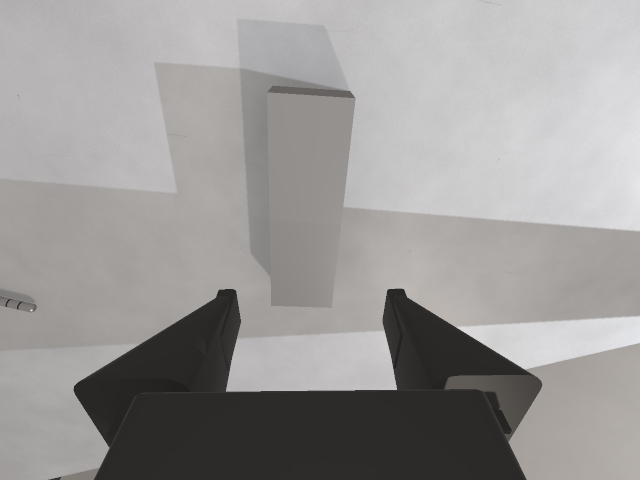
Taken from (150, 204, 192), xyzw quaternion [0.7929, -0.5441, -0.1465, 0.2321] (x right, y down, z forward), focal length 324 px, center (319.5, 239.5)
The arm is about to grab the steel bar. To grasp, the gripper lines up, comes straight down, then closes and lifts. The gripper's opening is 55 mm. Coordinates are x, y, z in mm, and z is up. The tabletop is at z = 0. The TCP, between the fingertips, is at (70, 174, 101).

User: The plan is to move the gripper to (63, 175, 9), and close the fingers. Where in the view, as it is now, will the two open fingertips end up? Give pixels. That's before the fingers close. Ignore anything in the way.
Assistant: (262, 210) and (349, 211)

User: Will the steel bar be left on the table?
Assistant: No.
